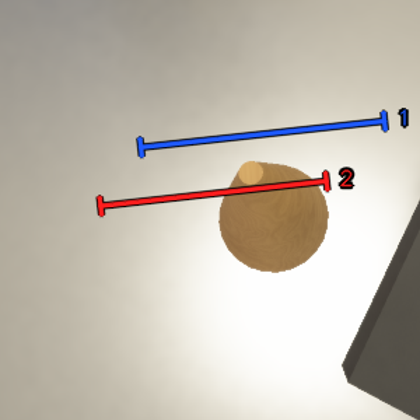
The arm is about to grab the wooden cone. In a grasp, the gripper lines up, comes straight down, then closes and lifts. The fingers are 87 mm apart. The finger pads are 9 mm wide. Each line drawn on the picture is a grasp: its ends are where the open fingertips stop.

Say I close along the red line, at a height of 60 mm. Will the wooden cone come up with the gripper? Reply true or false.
true
